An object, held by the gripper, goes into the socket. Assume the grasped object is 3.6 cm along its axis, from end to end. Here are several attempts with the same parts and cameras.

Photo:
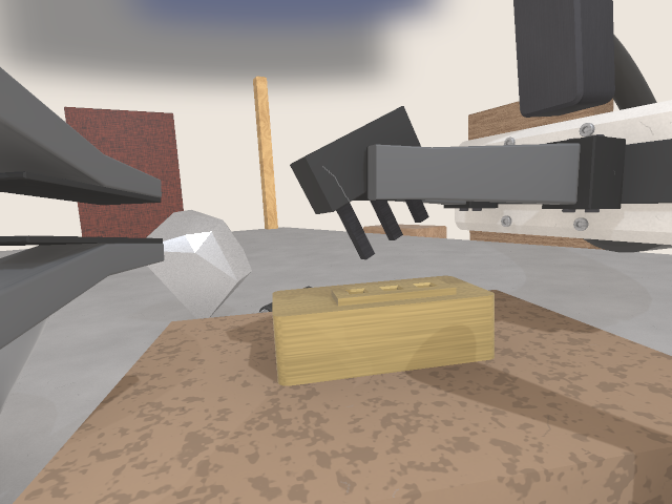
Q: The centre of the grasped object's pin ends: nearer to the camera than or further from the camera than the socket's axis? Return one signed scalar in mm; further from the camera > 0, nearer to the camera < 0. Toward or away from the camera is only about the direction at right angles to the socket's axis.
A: -3.5
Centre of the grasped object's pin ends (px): (396, 237)
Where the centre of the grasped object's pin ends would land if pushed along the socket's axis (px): (398, 290)
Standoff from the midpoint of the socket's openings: 17.5 mm

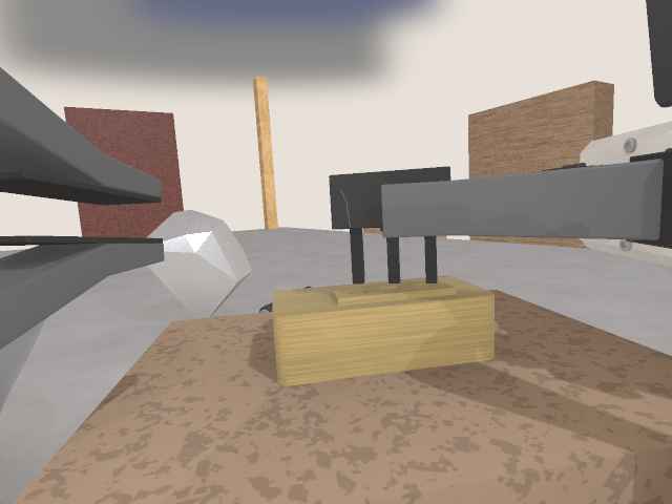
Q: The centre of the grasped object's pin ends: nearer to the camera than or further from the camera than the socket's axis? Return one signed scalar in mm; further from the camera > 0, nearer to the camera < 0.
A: -3.5
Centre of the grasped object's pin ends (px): (394, 282)
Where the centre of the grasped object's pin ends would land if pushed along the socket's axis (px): (394, 290)
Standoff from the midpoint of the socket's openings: 2.6 mm

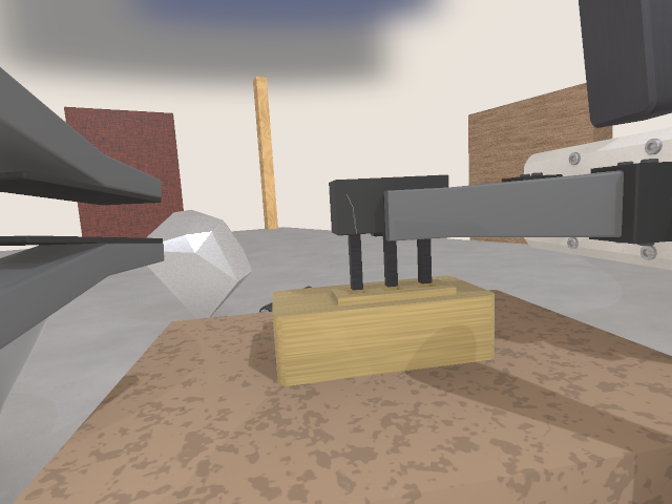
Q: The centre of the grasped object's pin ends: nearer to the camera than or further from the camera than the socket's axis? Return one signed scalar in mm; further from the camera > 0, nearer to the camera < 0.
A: 0.0
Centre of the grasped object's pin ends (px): (391, 285)
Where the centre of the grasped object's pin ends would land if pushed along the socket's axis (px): (391, 288)
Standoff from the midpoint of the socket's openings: 0.9 mm

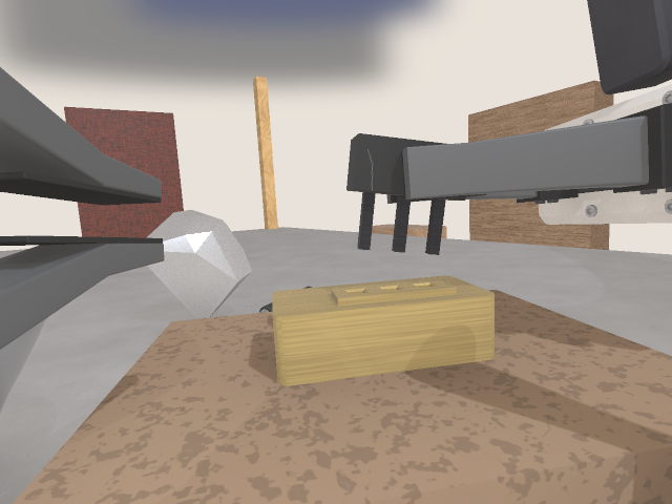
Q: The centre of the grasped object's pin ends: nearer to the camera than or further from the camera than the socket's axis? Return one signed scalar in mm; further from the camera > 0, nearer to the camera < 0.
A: 0.8
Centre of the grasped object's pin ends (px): (398, 251)
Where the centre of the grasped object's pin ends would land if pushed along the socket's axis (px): (399, 287)
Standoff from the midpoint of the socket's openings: 12.3 mm

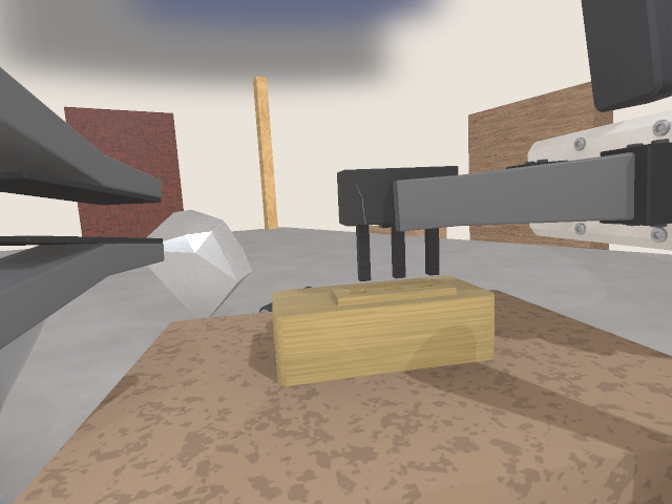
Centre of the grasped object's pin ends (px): (398, 277)
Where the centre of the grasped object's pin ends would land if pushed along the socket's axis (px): (399, 287)
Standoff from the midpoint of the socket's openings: 3.7 mm

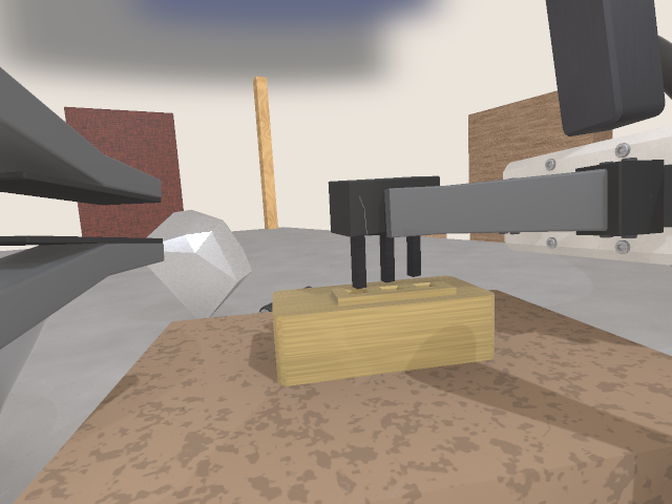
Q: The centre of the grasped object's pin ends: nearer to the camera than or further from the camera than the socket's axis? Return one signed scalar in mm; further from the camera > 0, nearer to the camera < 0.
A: 6.5
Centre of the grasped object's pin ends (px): (387, 281)
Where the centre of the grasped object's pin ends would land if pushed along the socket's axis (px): (387, 284)
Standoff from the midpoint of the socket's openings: 1.1 mm

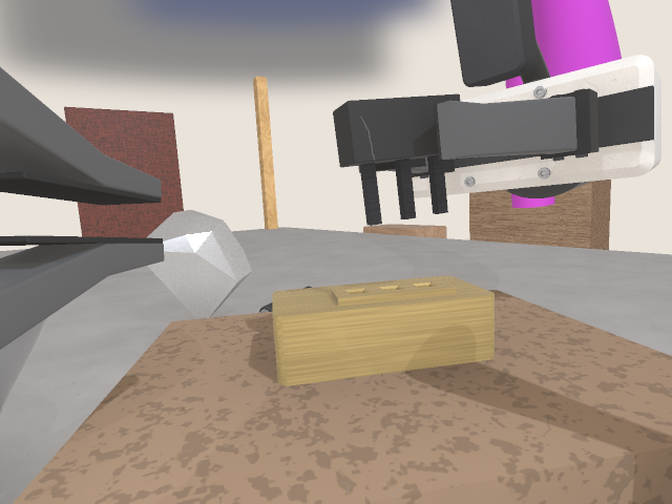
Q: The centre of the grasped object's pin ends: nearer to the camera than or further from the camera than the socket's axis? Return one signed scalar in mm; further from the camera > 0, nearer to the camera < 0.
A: -3.8
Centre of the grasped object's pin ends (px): (408, 218)
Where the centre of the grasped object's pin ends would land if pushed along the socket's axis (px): (410, 290)
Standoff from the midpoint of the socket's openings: 23.5 mm
